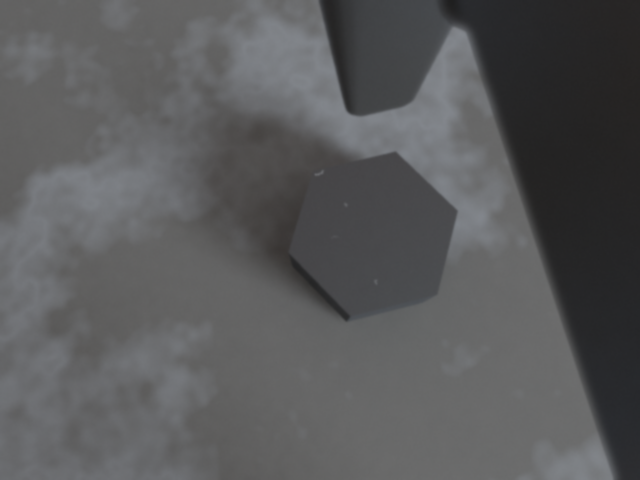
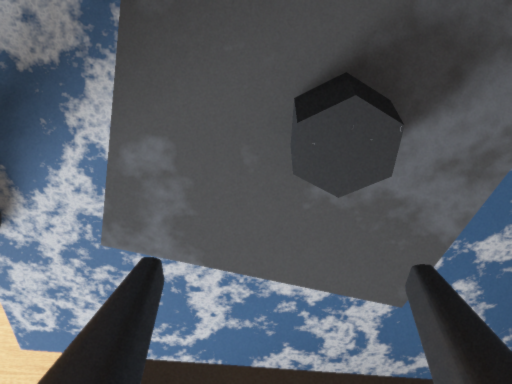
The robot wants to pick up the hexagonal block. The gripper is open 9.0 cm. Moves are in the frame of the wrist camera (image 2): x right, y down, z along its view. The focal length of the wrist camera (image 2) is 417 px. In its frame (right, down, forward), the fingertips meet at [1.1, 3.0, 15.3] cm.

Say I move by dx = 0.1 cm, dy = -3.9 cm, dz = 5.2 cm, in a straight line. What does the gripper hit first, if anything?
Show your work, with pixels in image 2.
Path of the gripper's tip: [285, 273] to [280, 173]
Height above the table: 13.0 cm to 6.4 cm
Nothing is in the way.
Answer: Nothing

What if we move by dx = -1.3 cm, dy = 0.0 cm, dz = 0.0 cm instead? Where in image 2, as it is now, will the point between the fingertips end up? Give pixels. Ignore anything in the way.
[251, 273]

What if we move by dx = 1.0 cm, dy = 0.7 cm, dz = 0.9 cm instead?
[308, 287]
